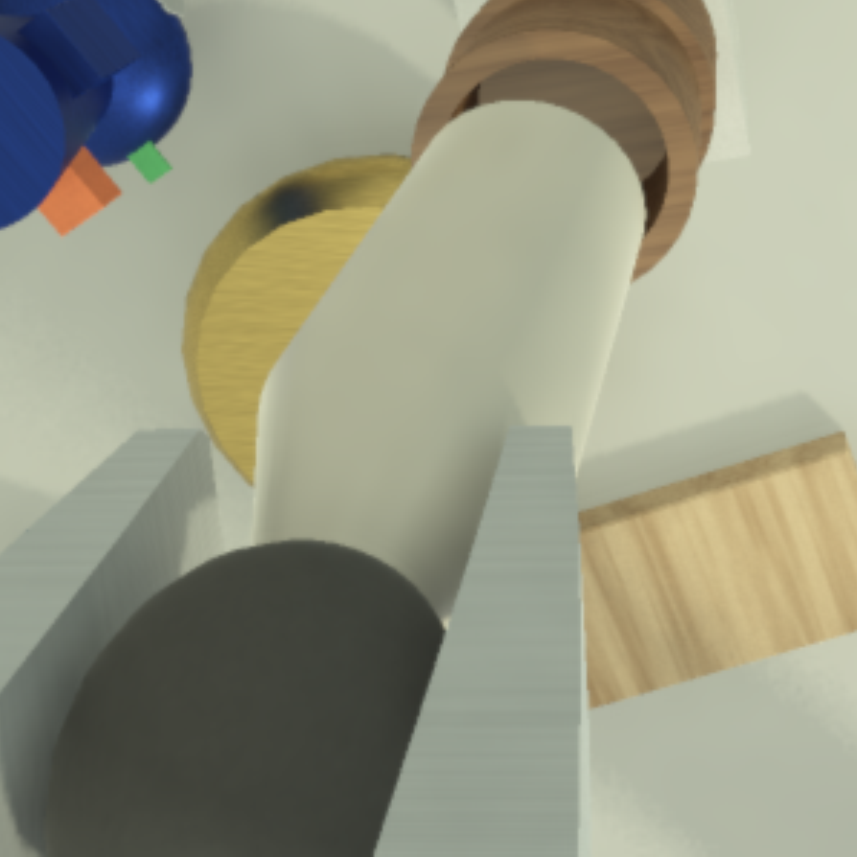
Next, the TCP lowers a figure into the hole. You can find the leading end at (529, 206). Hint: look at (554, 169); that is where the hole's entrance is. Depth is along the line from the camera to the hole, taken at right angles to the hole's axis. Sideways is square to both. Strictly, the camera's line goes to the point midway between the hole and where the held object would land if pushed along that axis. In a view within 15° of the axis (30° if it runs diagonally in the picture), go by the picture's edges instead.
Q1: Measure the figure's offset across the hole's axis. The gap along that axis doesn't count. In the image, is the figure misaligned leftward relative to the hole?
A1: Yes
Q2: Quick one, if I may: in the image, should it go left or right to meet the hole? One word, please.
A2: right
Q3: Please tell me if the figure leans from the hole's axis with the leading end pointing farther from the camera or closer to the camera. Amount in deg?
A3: Closer, 7 degrees
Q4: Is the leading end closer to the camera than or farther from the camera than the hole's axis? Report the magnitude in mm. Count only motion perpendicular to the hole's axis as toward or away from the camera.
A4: Farther, 2 mm
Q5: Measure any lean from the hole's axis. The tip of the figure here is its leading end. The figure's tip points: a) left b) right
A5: b
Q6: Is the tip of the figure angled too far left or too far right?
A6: Too far right
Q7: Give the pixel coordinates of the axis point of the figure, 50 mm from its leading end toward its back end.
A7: (388, 505)
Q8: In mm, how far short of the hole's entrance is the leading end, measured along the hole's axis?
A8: 8 mm
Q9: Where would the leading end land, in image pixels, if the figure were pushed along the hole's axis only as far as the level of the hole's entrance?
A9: (540, 180)
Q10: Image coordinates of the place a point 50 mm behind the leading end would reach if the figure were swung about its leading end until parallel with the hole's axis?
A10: (431, 448)
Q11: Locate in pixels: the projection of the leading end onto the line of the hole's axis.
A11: (544, 194)
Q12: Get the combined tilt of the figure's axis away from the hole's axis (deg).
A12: 8 degrees
